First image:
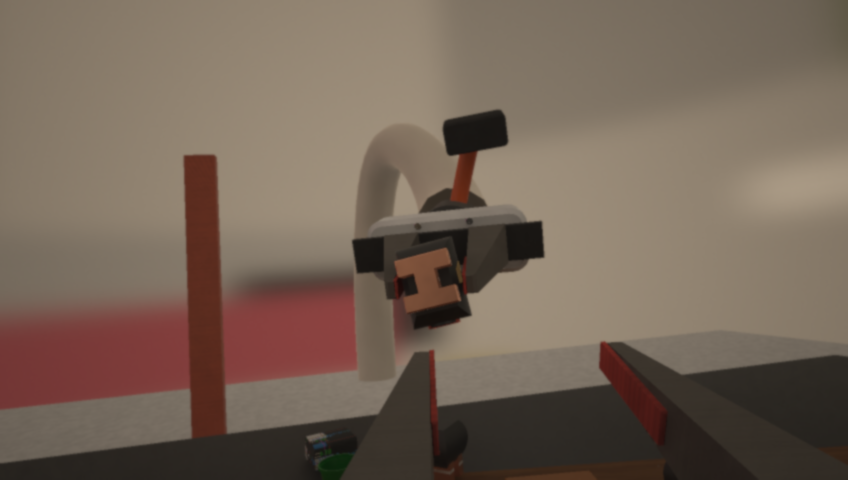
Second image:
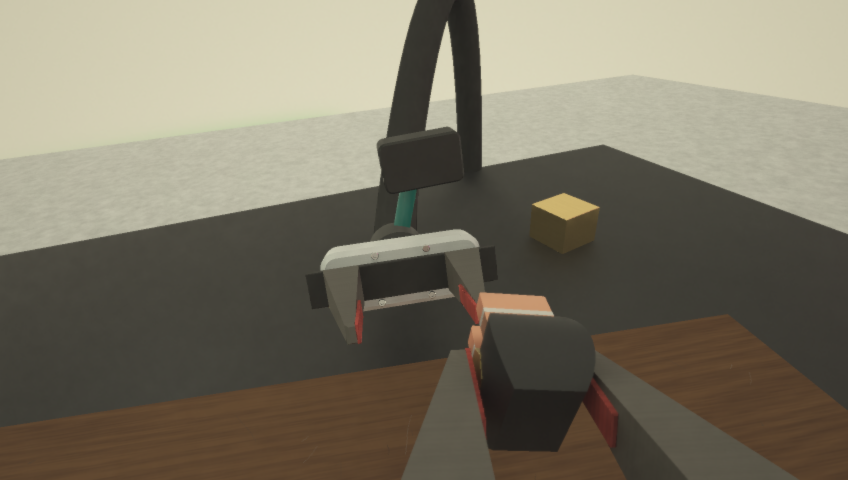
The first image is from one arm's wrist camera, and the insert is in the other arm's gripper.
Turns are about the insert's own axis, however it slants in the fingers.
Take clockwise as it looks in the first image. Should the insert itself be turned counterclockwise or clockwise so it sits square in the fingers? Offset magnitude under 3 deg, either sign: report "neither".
clockwise
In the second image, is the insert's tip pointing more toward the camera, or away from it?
away
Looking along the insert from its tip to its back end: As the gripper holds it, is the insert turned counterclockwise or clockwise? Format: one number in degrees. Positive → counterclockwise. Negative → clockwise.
10
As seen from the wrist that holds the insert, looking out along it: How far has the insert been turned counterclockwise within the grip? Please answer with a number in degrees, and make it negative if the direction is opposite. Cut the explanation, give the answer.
-10
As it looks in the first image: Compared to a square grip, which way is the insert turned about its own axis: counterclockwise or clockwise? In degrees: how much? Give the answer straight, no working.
counterclockwise, 10 deg
